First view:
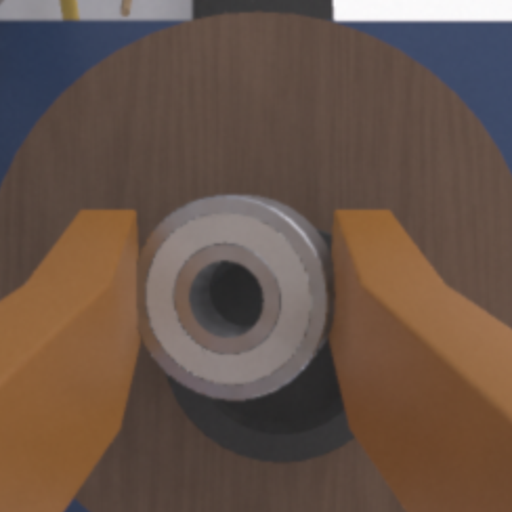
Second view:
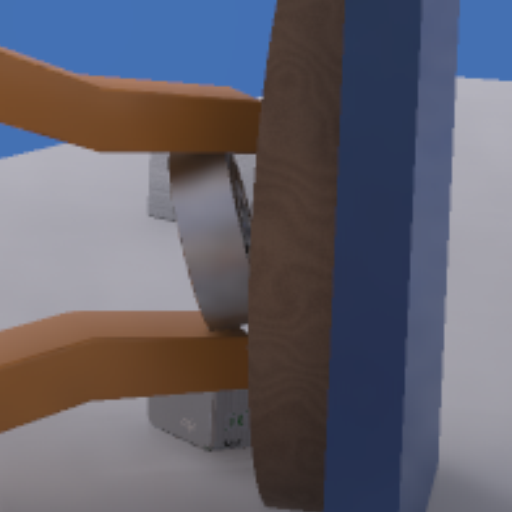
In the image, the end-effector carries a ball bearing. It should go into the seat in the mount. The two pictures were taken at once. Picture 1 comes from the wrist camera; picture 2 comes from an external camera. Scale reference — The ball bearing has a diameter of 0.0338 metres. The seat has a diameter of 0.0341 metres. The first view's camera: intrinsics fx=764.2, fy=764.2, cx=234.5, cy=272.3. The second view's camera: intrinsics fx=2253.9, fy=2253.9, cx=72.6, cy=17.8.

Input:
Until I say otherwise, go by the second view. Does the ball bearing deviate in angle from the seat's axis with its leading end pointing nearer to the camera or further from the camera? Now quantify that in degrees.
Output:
further, 3°

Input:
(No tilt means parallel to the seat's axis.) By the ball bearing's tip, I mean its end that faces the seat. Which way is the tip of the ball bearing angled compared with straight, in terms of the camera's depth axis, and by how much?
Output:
Away from the camera, 3°

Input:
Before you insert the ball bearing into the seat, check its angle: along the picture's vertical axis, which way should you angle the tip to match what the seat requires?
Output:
Down

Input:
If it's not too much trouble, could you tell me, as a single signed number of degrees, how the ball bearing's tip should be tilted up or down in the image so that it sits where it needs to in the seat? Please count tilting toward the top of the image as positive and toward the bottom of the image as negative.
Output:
-17°

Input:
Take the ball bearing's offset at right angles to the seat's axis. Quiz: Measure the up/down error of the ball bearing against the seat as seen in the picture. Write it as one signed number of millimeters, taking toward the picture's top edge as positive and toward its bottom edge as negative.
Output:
-5.4 mm

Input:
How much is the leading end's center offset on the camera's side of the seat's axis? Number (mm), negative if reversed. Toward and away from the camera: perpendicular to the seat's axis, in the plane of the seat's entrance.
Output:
-11.0

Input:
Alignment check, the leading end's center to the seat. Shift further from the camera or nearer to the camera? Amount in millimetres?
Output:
nearer, 11.0 mm
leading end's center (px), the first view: (243, 290)
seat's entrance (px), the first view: (281, 343)
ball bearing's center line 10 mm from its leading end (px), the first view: (227, 298)
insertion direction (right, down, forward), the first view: [0.00, -0.01, 1.00]
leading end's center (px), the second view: (247, 229)
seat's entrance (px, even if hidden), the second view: (277, 201)
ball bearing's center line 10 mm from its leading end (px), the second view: (195, 241)
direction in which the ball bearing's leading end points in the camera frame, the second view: [0.96, -0.24, -0.13]
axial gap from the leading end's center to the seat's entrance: 6.6 mm
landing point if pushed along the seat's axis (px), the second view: (283, 231)
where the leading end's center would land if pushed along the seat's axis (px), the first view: (243, 289)

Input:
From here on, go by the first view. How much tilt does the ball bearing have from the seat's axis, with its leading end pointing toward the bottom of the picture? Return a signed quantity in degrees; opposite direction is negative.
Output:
-6

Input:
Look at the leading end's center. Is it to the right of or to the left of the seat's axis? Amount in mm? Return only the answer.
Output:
left, 7.1 mm

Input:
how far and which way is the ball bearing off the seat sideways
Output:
7.1 mm left

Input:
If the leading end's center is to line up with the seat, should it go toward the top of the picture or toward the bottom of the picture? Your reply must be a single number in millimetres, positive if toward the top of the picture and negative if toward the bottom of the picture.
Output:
-10.0

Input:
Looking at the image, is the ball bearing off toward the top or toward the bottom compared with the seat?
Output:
It's off toward the top of the image.
